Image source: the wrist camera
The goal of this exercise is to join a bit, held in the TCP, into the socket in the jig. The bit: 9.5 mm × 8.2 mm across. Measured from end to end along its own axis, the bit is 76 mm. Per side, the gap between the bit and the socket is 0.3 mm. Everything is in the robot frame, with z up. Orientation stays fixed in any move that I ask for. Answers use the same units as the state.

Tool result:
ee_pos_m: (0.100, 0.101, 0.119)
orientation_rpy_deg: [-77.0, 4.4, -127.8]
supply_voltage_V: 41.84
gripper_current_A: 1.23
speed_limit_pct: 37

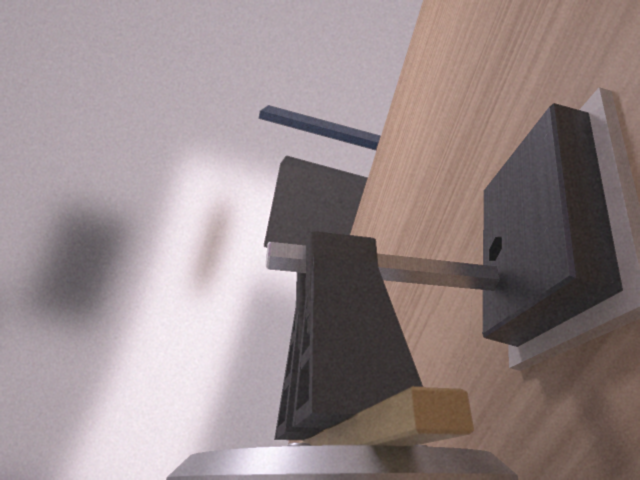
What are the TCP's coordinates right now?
(0.100, 0.101, 0.119)
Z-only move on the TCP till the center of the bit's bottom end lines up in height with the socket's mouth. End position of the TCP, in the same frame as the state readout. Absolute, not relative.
(0.100, 0.101, 0.118)
